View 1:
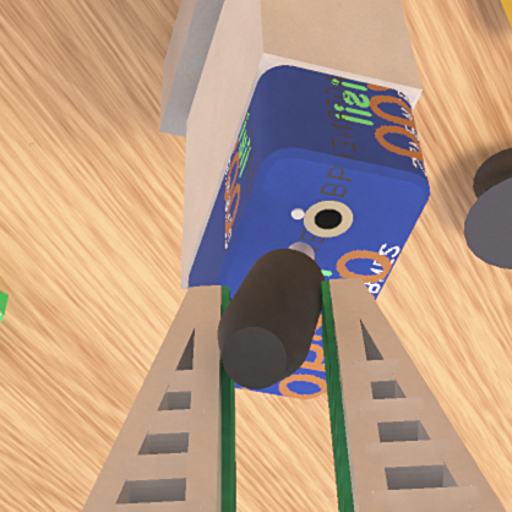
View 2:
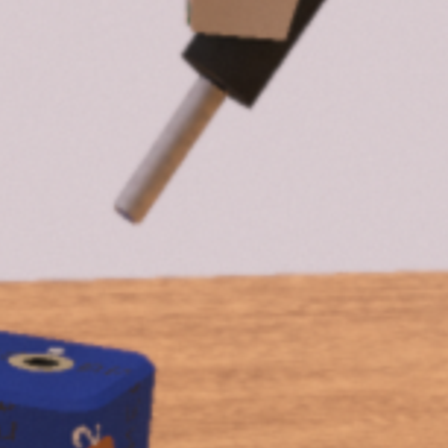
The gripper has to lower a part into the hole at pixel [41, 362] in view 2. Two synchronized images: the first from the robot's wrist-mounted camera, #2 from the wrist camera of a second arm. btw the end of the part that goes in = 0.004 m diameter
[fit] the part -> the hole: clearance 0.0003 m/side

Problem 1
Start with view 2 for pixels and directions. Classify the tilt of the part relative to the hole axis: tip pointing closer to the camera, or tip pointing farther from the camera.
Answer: Closer
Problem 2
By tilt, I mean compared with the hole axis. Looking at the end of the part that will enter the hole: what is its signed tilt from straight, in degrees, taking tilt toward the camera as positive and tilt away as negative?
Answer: 9°
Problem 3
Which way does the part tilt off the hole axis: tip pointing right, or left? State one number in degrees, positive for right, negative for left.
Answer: -31
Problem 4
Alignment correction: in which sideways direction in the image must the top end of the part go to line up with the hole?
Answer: Left
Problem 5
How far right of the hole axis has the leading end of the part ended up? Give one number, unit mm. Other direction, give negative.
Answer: 8.8
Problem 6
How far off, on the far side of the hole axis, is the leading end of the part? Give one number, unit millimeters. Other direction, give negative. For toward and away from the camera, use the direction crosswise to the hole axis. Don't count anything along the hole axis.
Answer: 5.0
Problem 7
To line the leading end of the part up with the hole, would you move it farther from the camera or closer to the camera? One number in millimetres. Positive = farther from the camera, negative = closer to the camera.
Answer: -5.0
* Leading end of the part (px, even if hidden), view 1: x=300, y=254
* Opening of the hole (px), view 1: x=328, y=219
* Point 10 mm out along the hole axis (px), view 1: x=333, y=263
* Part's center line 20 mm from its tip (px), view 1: x=284, y=291
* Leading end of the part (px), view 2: x=124, y=217
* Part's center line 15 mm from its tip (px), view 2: x=200, y=105
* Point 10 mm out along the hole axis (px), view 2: x=45, y=278
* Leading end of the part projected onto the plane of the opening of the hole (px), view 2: x=113, y=357
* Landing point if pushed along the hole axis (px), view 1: x=294, y=179
